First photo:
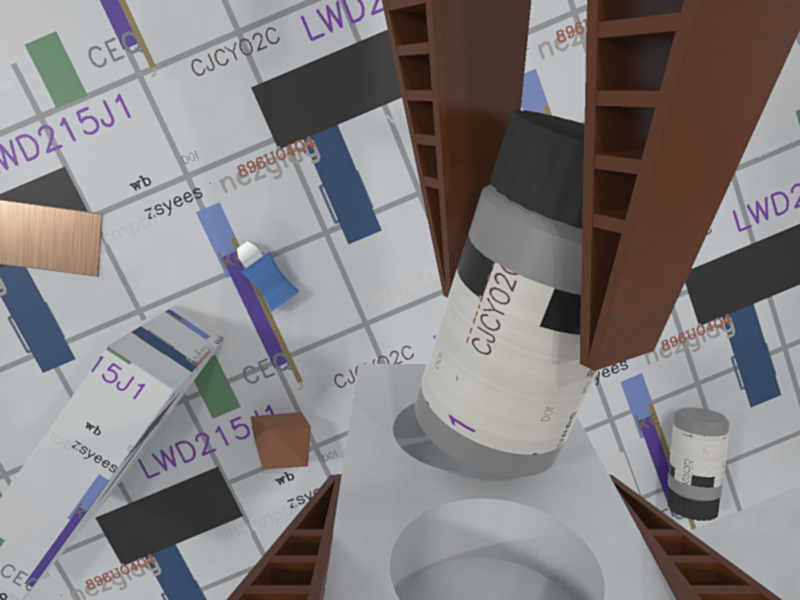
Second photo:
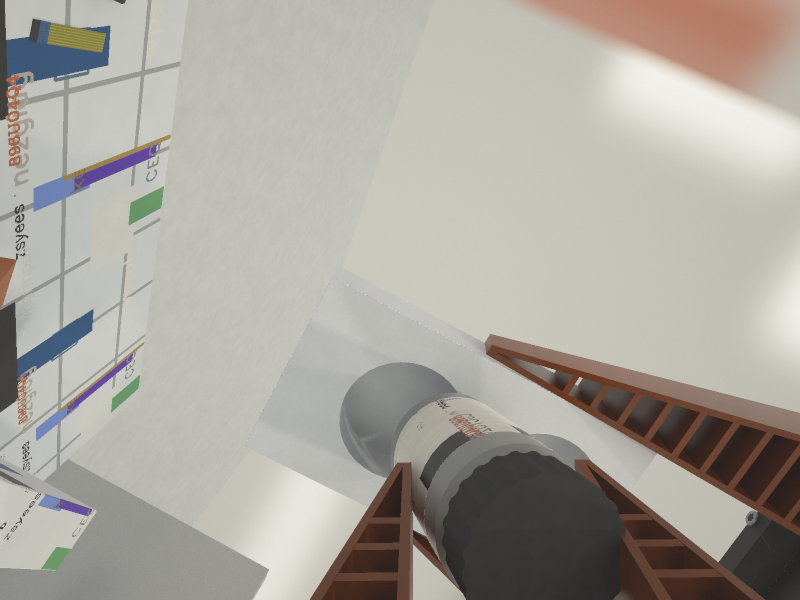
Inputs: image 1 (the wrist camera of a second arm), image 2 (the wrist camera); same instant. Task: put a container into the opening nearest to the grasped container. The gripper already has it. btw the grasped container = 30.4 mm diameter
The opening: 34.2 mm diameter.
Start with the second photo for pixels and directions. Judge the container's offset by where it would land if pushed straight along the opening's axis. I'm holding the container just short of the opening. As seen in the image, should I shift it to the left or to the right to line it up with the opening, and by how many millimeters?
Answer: To the left, 11.4 mm

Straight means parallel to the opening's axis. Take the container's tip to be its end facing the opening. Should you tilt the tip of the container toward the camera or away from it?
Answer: toward

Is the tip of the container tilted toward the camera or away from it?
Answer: away

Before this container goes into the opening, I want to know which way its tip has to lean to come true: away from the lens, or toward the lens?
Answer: Toward the lens

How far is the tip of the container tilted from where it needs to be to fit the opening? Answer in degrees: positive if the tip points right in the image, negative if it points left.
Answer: -13°

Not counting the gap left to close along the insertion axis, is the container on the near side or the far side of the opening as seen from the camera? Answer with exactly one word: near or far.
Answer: far

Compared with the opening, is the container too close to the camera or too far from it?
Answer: Too far
